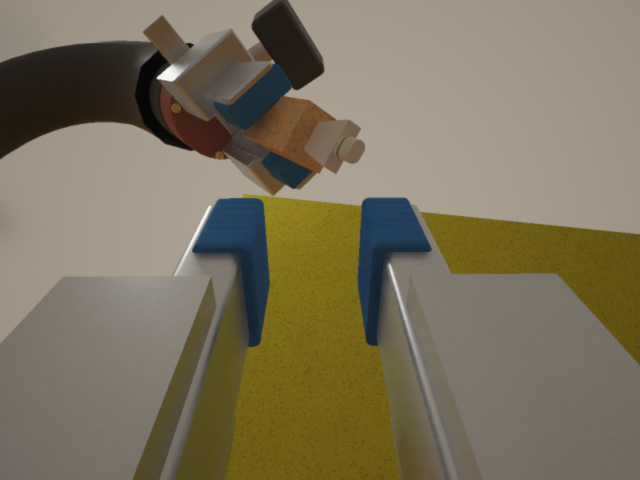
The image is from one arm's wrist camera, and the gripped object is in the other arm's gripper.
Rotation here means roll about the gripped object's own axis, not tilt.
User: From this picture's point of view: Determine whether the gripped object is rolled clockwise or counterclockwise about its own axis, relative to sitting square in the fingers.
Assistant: counterclockwise
